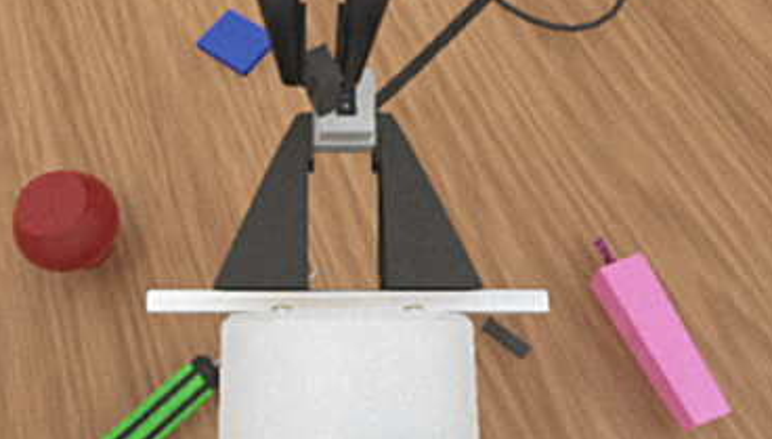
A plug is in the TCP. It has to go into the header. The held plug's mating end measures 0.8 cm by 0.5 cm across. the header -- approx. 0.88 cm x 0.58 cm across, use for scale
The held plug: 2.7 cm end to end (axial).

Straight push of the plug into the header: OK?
Not yet. Tilt the plug's back end 5 deg toward the bottom of the picture, pivoting on its tip. Roll it 26 deg clockwise, as seen from its back end. Move the plug 7 mm right and 1 mm toward the top of the picture. Then slide it straight in.
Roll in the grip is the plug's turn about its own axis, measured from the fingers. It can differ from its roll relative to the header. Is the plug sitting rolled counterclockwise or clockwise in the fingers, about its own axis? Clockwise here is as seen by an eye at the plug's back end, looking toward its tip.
Counterclockwise
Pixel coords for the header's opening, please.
(346, 99)
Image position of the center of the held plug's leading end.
(320, 101)
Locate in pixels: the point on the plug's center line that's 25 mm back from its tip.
(323, 68)
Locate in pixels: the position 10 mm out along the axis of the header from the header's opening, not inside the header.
(347, 90)
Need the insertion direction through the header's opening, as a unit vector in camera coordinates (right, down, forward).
[0.02, 0.16, 0.99]
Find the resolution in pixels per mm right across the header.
3.8
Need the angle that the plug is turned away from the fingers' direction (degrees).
21 deg
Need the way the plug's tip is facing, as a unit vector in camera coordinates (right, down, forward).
[0.00, 0.25, 0.97]
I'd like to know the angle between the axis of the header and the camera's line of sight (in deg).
13 deg
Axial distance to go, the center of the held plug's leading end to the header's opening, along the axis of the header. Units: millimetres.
Hard to tell from nearly end-on: roughly 0 to 8 mm. A side view would settle it.
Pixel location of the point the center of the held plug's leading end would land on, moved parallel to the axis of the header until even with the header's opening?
(320, 103)
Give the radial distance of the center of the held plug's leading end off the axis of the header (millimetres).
7 mm
